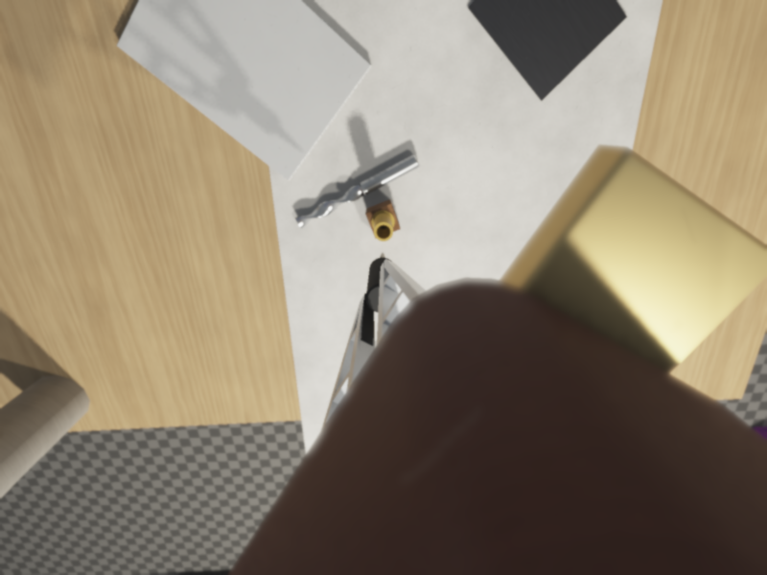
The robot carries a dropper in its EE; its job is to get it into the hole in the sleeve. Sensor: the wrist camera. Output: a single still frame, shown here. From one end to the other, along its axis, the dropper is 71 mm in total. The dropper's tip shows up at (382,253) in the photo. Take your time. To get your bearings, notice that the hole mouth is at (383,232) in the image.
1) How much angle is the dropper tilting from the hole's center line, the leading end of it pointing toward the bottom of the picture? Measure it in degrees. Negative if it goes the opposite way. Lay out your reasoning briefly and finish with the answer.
Leading end at (382,253)
20 mm back along its center line: (382,263)
If it were straight, that would be at (382,264)
The difference has a component of 1.3 px toward the top of the picture
At about 1.78 px/mm, that's 1.3 / 1.78 = 0.7 mm
Its back end leans asin(0.7 / 20) = 2° that way, so its leading end points toward the bottom of the picture
=> 2
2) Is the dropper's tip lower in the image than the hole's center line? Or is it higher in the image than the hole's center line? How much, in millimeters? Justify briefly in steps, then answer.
Leading end at (382,253), hole at (383,232)
Gap along the axis ≈ 54.0 mm
Pushed straight in, it lands at (381,230)
Its miss has a component of 1.2 px toward the top of the picture
Scale that way ≈ 1.38 px/mm
Offset = 1.2 / 1.38 = 0.9 mm
=> 0.9 mm higher
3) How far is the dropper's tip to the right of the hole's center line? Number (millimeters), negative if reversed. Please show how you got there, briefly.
Leading end at (382,253), hole at (383,232)
Gap along the axis ≈ 54.0 mm
Pushed straight in, it lands at (381,230)
Its miss has a component of 1.6 px left
Scale that way ≈ 1.41 px/mm
Offset = 1.6 / 1.41 = 1.1 mm
=> -1.1
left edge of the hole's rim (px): (376,232)
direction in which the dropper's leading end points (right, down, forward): [0.01, -0.34, 0.94]
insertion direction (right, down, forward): [-0.01, -0.38, 0.93]
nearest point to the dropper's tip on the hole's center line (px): (384,255)
